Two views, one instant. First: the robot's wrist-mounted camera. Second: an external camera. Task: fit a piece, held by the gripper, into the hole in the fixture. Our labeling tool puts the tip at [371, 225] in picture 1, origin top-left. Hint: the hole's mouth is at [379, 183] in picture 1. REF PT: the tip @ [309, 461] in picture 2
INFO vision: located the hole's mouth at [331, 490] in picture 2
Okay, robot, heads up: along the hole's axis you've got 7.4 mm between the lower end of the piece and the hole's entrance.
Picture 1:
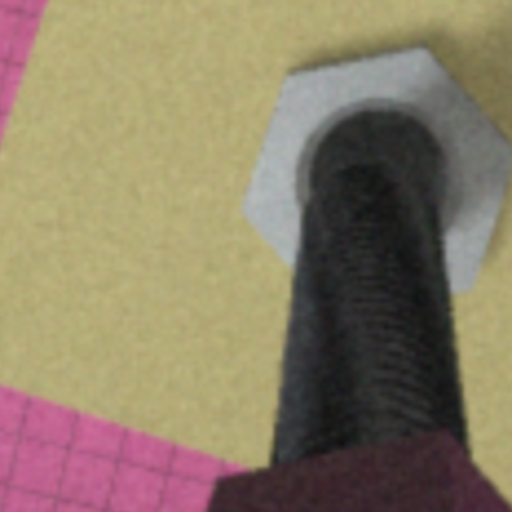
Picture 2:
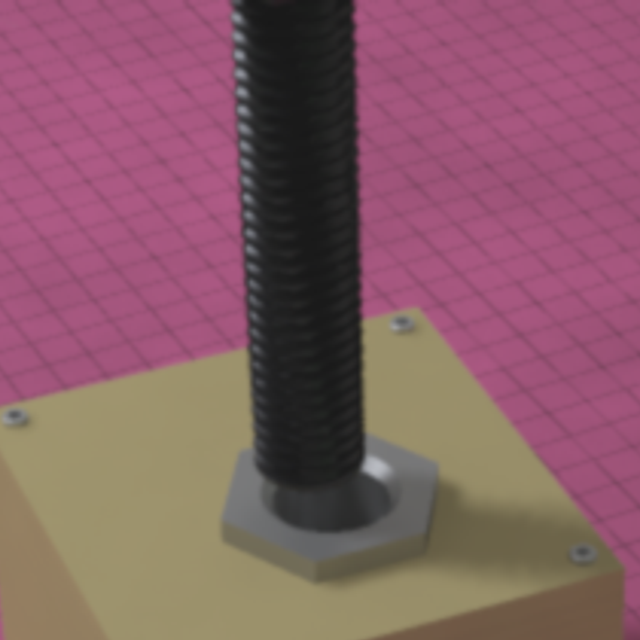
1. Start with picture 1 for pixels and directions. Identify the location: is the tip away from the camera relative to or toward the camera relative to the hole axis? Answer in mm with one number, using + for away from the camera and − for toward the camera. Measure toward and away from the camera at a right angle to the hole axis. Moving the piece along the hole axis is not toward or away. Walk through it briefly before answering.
Picture 1: tip at [371, 225], hole at [379, 183]
Picture 2: tip at [309, 461], hole at [331, 490]
Let g be the gap along the axis, d the offset away from picture 1's camera, and s the offset to the right in picture 1
s ≈ -1.2 mm
In picture 1 it looks 5.6 mm out along the axis: 0.3 g + 0.95 d + 0.01 s = 5.6
In picture 2 it looks 5.2 mm out along the axis: 0.81 g - 0.38 d - 0.45 s = 5.2
Solving: g = 7.4 mm, d = 3.6 mm
Final answer: 3.6

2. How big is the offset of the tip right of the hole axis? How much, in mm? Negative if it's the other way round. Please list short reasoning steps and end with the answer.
Tip at [371, 225], hole at [379, 183]
Gap along the axis ≈ 7.4 mm
Pushed straight in, it lands at [371, 207]
Its miss has a component of 8.3 px left
Scale that way ≈ 6.86 px/mm
Offset = 8.3 / 6.86 = 1.2 mm
Final answer: -1.2
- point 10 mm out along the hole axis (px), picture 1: [379, 205]
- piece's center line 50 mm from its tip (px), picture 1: [371, 385]
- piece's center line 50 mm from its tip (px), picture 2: [300, 209]
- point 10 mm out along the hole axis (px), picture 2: [329, 443]
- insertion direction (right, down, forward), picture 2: [-0.01, 0.76, 0.65]
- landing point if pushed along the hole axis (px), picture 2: [311, 496]
